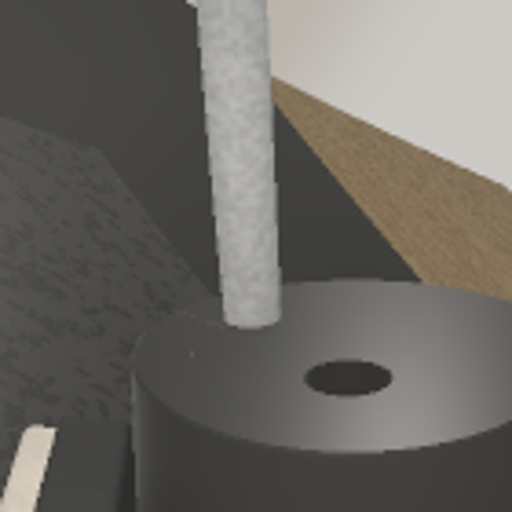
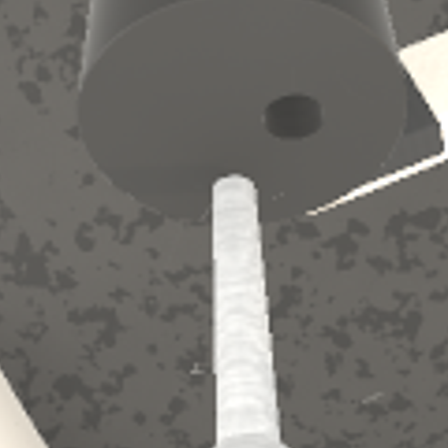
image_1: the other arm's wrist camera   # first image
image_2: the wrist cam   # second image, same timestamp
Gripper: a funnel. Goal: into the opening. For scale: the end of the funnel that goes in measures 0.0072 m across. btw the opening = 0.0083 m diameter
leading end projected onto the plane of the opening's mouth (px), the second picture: (233, 176)
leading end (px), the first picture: (252, 316)
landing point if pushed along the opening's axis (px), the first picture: (252, 337)

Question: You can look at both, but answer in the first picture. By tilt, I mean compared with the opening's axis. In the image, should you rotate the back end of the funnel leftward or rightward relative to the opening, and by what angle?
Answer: Rightward, 3.5°

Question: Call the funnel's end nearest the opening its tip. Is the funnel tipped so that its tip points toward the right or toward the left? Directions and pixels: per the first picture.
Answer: Its tip points toward the right.

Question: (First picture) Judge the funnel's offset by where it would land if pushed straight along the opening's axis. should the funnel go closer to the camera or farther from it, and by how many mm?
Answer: closer to the camera, 10.2 mm
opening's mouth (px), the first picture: (348, 377)
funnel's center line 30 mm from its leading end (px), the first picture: (234, 37)
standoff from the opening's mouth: 2.4 mm
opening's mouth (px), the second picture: (293, 117)
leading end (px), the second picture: (233, 189)
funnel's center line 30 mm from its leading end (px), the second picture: (245, 382)

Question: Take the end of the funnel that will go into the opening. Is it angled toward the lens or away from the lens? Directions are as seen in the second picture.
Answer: Toward the lens
